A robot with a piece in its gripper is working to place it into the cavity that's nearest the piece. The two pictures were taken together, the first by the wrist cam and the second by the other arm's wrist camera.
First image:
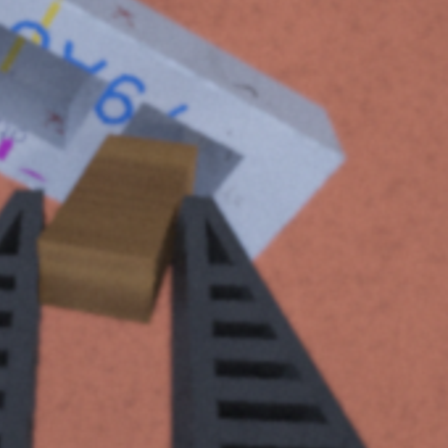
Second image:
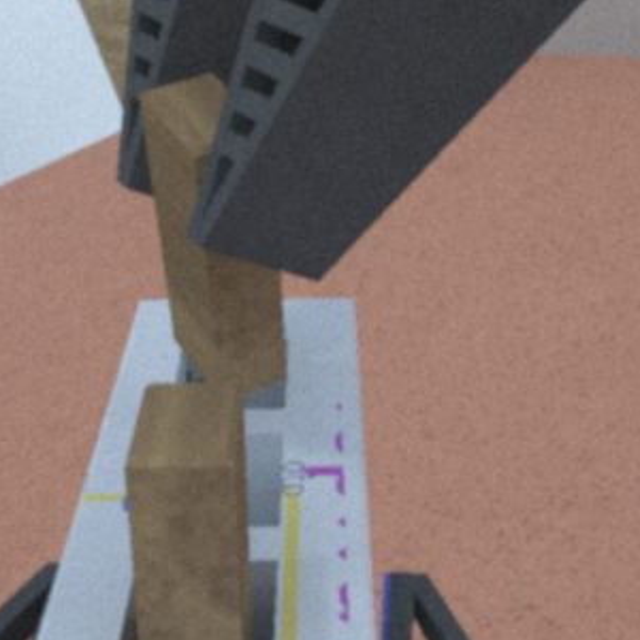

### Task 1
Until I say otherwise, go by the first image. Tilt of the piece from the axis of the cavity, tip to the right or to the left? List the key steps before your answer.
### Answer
Tip at [151, 164]
30 mm back along its center line: [107, 253]
If it were straight, that would be at [159, 288]
The difference has a component of 48.0 px to the left
At about 7.83 px/mm, that's 48.0 / 7.83 = 6.1 mm
Its rear end leans asin(6.1 / 30) = 12° that way, so its tip points to the right
Answer: Right
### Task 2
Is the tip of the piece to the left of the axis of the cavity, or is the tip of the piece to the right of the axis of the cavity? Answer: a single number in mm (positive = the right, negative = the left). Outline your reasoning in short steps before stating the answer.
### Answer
Tip at [151, 164], cavity at [170, 162]
Gap along the axis ≈ 3.5 mm
Pushed straight in, it lands at [150, 152]
Its miss has a component of 18.7 px to the left
Scale that way ≈ 6.17 px/mm
Offset = 18.7 / 6.17 = 3.0 mm
Answer: -3.0
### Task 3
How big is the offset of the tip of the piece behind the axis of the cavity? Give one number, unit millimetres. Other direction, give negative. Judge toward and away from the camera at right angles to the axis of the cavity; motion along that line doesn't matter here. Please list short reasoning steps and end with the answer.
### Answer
The first image: tip at [151, 164], cavity at [170, 162]
The second image: tip at [230, 362], cavity at [232, 373]
Let g be the gap along the axis, d the offset away from the first image's camera, and s the offset to the right in the first image
s ≈ -3.0 mm
In the first image it looks 0.0 mm out along the axis: 0.54 g + 0.84 d + 0.02 s = 0.0
In the second image it looks 1.4 mm out along the axis: 0.89 g + 0.25 d + 0.39 s = 1.4
Solving: g = 3.5 mm, d = -2.2 mm
Answer: -2.2
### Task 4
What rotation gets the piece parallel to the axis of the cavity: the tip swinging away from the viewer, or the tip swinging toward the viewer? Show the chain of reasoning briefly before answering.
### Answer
Tip at [151, 164]
30 mm back along its center line: [107, 253]
If it were straight, that would be at [159, 288]
The difference has a component of 32.9 px toward the viewer
At about 6.06 px/mm, that's 32.9 / 6.06 = 5.4 mm
Its rear end leans asin(5.4 / 30) = 10° that way, so its tip points away from the viewer
Answer: Toward
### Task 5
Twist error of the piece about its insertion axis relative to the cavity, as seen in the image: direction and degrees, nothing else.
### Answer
counterclockwise 29°
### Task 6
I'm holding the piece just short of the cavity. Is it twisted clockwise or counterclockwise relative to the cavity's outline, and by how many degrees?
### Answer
Counterclockwise, 29 degrees.
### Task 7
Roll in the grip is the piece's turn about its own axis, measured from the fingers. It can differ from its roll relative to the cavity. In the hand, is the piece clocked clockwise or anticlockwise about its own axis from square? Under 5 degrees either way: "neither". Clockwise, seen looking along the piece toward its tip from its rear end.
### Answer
neither
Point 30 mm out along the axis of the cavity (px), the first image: [182, 282]
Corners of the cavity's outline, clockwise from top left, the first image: [143, 100], [245, 156], [194, 217], [95, 167]
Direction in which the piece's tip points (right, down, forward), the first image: [0.26, -0.40, 0.88]
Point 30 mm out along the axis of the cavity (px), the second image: [222, 155]
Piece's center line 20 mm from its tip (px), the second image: [217, 238]
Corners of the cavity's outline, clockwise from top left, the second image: [183, 340], [288, 339], [285, 409], [168, 410]
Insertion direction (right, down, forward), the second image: [-0.03, 0.91, 0.42]
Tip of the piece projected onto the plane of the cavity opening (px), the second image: [231, 386]
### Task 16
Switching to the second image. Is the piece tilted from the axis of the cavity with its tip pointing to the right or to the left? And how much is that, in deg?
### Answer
2 degrees right
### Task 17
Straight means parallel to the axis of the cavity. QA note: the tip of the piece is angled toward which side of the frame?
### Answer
Right
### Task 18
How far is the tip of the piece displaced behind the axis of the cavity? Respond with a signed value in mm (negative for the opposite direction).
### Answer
-3.7
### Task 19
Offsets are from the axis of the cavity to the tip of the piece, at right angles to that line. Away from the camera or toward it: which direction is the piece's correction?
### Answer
Away from the camera.
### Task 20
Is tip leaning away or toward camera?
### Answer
away
